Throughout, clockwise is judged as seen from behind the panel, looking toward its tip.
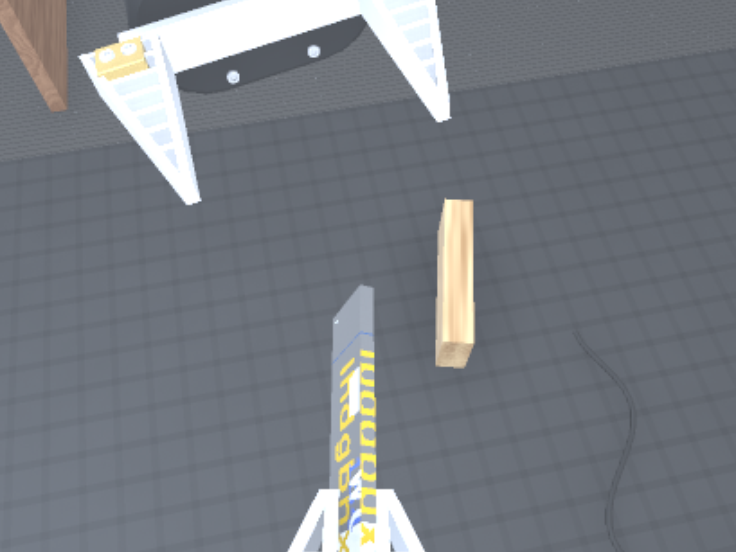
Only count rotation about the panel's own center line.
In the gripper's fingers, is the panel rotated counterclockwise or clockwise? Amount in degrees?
23 deg clockwise
